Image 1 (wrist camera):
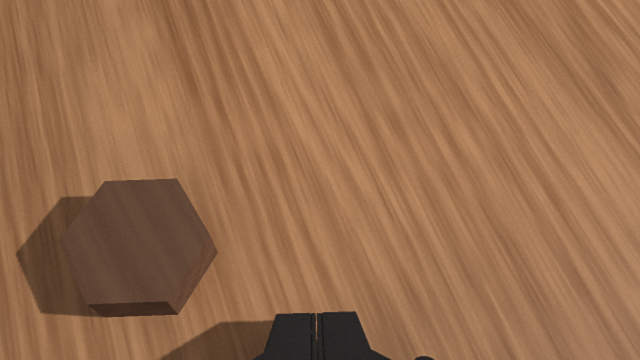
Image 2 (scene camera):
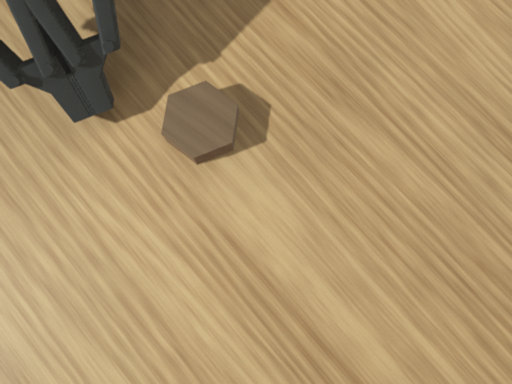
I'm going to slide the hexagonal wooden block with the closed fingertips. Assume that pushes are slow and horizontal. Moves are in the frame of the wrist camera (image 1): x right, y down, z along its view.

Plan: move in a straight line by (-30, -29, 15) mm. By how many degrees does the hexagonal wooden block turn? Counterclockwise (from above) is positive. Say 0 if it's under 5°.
19

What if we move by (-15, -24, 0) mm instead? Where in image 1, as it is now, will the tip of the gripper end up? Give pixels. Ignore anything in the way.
(255, 240)
